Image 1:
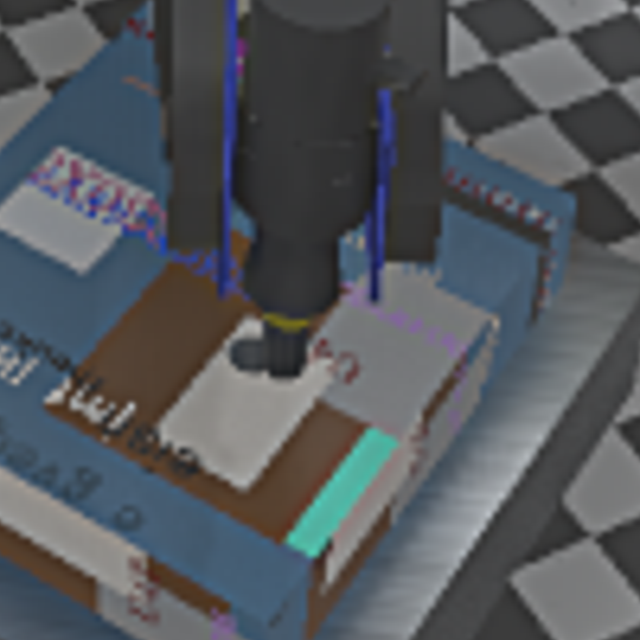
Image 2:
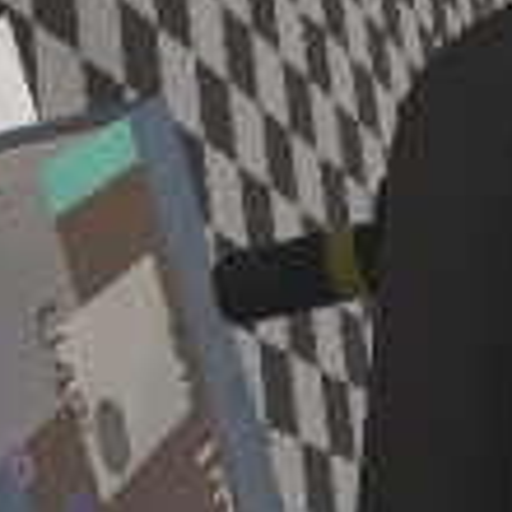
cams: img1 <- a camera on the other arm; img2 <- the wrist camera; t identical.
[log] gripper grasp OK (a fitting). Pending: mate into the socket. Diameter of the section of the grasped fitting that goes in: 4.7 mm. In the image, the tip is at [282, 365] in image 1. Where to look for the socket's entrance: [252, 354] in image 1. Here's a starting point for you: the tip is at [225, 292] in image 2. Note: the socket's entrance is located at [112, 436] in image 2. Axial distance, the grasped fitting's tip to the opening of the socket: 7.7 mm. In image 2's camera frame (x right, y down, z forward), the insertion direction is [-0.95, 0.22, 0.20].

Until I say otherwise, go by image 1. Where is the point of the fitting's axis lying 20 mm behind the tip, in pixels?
[297, 219]
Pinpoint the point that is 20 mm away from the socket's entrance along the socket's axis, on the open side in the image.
[262, 214]
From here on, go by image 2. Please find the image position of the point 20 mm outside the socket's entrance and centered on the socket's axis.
[416, 373]
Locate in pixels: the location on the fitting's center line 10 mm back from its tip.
[372, 258]
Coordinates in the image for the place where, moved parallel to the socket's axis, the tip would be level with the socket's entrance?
[113, 316]
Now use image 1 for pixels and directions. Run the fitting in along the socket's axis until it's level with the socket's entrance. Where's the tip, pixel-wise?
[277, 418]
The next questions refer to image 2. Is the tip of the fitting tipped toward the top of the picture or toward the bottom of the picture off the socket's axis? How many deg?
0.4° down
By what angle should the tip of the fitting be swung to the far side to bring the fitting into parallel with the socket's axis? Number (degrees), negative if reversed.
-0.8
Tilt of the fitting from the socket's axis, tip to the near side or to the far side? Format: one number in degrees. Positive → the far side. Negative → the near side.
+0.8
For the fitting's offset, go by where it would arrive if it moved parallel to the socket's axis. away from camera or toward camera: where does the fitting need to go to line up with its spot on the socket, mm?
toward camera, 4 mm
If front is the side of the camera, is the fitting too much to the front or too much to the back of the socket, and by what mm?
Too much to the back, 4 mm.
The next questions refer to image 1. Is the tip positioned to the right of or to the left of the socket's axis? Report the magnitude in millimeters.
3 mm right
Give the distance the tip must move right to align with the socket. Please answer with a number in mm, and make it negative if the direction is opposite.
-3
